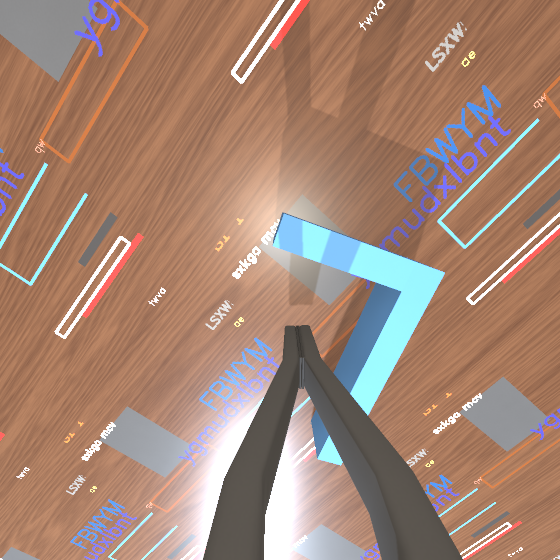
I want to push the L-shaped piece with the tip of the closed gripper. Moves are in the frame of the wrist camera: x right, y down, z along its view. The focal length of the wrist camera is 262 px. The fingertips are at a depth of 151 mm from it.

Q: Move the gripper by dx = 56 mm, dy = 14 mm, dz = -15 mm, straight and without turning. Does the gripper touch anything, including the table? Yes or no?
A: Yes

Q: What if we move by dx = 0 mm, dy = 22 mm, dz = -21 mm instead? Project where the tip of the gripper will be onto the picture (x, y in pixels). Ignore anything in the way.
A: [300, 392]

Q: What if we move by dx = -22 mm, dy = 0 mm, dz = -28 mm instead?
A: [253, 353]
